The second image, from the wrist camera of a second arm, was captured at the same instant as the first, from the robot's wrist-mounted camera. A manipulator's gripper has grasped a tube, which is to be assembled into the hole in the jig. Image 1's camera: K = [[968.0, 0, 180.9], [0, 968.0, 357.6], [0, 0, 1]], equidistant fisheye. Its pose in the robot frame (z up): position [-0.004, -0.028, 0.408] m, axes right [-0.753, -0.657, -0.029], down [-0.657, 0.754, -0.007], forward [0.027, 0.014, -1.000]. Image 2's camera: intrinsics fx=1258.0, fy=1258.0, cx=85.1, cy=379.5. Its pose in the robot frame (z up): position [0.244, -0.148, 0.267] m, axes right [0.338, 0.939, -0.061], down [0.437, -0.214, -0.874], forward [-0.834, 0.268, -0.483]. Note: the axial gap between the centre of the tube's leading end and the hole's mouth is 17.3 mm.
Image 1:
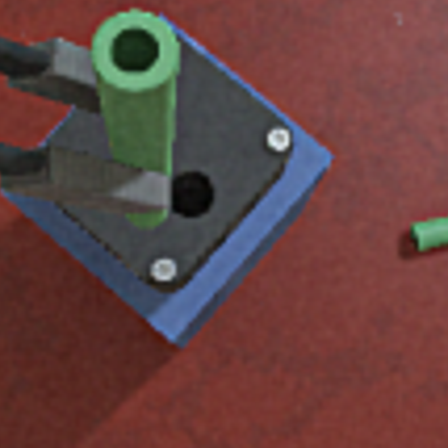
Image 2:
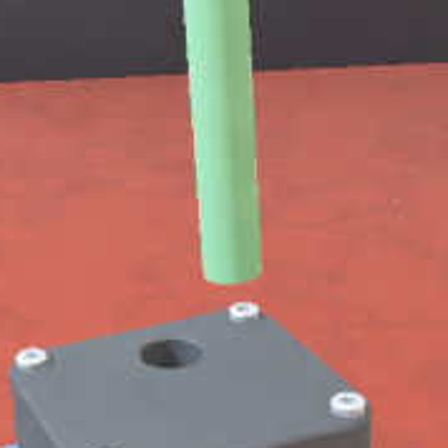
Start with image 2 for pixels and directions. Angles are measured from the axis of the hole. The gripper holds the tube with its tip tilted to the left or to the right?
The tip is tilted to the right.
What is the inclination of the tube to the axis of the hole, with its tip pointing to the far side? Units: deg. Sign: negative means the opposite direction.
-1
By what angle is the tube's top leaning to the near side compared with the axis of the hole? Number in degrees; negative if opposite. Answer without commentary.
-1
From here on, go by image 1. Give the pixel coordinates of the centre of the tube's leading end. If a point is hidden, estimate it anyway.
(146, 206)
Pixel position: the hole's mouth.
(190, 194)
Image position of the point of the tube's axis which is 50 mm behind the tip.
(143, 166)
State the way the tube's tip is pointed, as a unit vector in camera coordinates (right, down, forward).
[-0.02, 0.01, 1.00]
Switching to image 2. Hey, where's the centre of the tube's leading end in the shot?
(232, 272)
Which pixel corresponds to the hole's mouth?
(171, 352)
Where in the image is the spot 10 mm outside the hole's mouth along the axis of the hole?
(170, 308)
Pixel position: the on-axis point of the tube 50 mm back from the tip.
(217, 19)
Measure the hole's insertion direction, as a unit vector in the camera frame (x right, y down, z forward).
[0.06, 0.87, 0.48]
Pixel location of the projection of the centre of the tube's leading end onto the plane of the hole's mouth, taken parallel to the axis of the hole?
(232, 348)
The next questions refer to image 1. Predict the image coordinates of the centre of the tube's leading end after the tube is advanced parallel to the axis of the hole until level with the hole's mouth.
(150, 216)
